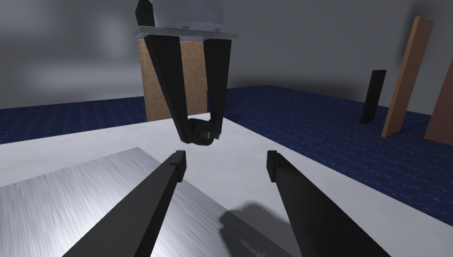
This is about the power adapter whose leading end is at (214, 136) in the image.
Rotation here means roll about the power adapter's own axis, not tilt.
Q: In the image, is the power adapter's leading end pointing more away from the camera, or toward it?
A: toward
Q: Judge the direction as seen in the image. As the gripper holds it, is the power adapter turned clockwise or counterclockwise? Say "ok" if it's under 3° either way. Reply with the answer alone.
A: clockwise
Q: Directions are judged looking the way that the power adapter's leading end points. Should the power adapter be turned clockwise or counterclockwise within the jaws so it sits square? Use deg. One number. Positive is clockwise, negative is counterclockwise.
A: +18
